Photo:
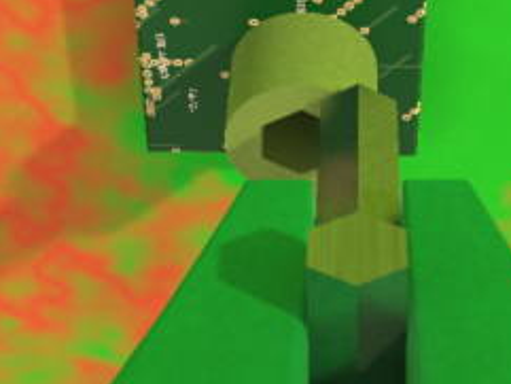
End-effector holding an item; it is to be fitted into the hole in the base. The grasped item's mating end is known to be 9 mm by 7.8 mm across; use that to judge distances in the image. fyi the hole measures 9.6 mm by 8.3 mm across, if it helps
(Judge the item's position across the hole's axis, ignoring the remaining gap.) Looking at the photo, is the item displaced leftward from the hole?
No
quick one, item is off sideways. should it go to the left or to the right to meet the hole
to the left
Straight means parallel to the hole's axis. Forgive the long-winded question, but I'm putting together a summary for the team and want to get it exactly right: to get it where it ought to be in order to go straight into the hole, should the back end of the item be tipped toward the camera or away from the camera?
Away
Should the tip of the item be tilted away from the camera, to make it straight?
No
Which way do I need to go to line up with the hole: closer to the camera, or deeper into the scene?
Deeper into the scene.
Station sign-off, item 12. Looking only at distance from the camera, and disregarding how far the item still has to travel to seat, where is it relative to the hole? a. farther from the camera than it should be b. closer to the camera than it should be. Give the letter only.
b
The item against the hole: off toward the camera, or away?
toward the camera
